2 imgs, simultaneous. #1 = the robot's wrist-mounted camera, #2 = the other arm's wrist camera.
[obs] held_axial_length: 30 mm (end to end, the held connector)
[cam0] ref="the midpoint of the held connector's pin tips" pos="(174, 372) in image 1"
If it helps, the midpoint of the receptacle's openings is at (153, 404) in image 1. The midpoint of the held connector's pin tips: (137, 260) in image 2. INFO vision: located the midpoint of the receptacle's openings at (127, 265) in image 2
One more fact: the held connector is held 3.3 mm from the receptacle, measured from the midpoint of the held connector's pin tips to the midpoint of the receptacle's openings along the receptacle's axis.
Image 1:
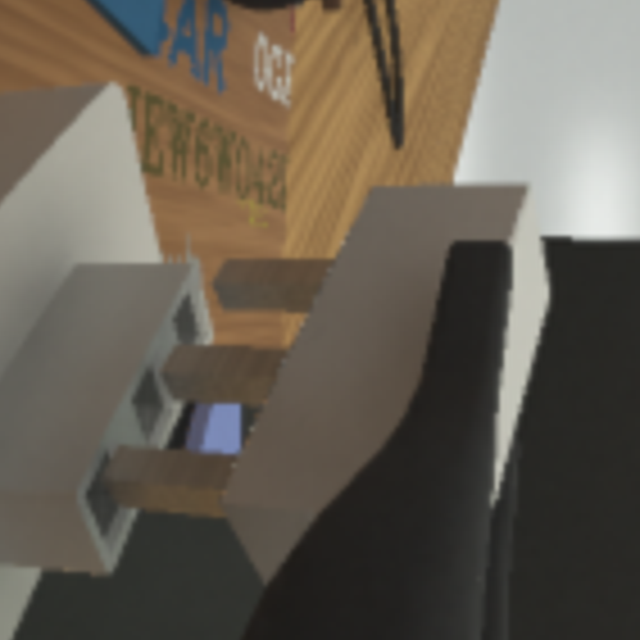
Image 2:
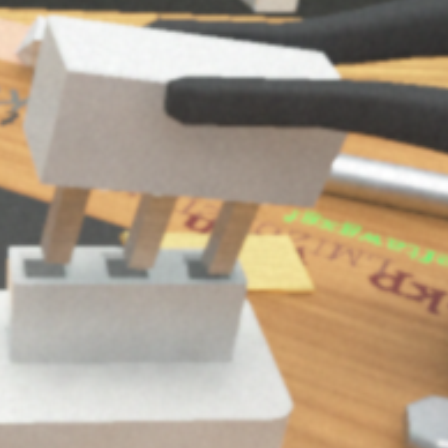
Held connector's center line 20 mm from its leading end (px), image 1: (378, 380)
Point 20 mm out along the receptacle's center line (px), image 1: (360, 409)
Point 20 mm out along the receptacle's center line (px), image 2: (142, 135)
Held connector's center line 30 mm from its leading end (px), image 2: (205, 62)
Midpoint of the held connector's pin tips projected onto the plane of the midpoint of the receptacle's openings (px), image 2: (134, 280)
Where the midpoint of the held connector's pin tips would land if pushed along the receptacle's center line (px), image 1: (141, 372)
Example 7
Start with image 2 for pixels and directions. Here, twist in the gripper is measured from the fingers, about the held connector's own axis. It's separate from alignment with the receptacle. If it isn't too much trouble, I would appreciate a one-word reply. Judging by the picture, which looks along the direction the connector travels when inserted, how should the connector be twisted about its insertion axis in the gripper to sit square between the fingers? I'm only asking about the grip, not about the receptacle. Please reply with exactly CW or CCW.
CW
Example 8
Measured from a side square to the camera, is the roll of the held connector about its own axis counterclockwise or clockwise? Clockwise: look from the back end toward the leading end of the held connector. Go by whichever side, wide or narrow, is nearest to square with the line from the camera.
Counterclockwise
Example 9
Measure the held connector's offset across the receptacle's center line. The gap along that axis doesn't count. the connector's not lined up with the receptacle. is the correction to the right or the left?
to the left
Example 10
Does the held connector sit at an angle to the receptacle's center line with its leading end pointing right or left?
Left
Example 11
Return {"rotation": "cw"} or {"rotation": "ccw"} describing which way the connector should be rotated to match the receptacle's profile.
{"rotation": "cw"}
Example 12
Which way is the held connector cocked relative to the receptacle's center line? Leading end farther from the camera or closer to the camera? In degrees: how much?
Farther, 4°
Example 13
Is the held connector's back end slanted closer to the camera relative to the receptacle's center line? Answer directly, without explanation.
Yes
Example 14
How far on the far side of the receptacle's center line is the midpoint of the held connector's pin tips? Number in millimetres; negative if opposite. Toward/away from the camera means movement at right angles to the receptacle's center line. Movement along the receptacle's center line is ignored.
-3.9
